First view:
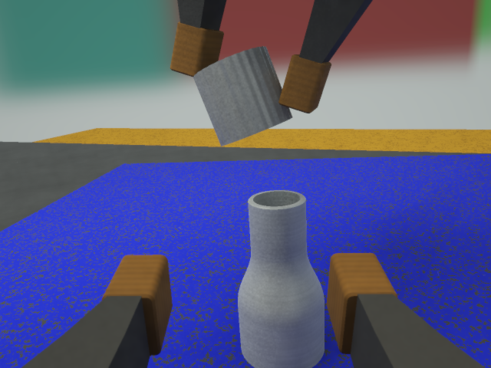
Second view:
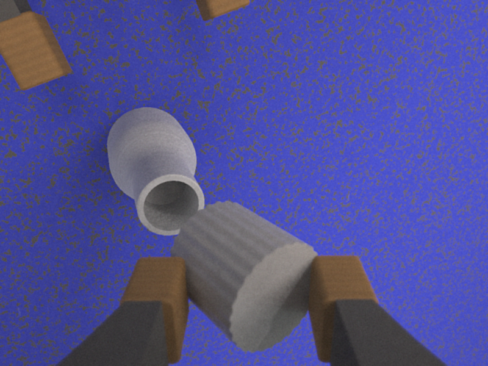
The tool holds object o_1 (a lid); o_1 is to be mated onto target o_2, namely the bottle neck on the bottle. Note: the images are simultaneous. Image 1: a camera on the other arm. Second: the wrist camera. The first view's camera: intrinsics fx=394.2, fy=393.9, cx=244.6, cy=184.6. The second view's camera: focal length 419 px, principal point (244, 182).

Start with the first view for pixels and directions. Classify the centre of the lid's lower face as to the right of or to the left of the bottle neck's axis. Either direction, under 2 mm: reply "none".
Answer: left

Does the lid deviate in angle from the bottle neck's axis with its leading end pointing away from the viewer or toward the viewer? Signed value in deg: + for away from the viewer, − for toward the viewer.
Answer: -6

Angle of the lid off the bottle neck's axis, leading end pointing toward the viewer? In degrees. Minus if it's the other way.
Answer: +6

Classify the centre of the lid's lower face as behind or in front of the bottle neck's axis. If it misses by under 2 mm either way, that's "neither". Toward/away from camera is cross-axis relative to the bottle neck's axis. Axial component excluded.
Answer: behind
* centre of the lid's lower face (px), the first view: (256, 131)
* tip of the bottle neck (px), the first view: (276, 198)
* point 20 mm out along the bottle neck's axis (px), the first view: (274, 142)
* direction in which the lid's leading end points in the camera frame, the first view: [0.37, 0.92, 0.15]
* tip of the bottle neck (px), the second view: (171, 206)
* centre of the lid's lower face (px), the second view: (214, 248)
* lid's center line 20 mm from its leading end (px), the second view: (264, 287)
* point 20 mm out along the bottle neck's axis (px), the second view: (185, 239)
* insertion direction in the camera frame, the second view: [-0.32, -0.38, 0.87]
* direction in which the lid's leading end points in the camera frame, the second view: [-0.62, -0.32, 0.72]
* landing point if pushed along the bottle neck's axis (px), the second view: (194, 209)
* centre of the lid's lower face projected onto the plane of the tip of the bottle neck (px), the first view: (259, 195)

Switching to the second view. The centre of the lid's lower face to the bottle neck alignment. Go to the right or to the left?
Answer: left
